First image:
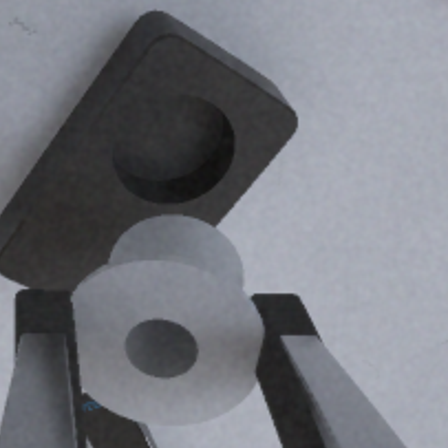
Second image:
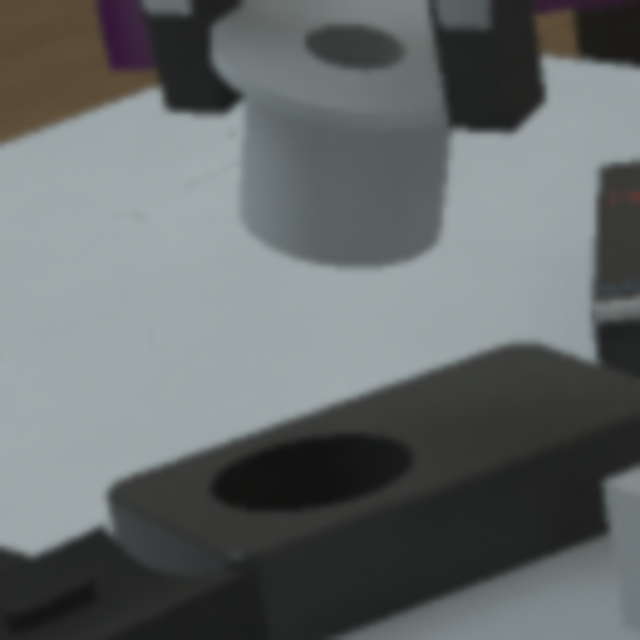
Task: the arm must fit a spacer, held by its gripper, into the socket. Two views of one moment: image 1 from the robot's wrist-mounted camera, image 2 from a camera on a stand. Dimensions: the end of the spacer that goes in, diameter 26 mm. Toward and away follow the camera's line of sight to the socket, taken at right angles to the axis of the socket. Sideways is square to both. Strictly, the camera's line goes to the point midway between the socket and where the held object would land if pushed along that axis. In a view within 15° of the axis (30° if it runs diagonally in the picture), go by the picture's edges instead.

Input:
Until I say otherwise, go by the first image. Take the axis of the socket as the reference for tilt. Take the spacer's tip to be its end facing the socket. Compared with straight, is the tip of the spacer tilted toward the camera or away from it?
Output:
The tip is tilted 11° away from the camera.
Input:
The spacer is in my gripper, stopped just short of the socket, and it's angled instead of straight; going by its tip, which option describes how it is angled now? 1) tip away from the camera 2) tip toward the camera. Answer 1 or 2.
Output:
1
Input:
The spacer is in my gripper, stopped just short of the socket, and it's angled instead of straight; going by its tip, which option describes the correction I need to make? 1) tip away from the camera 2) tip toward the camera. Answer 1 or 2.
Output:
2
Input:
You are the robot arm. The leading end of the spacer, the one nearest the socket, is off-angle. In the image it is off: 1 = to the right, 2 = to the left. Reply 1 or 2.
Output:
1
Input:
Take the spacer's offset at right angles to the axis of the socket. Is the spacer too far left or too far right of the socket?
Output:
left
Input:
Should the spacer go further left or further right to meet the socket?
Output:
right
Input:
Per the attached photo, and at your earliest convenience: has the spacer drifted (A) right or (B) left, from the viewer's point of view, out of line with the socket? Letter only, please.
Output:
B
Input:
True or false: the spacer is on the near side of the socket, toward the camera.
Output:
False
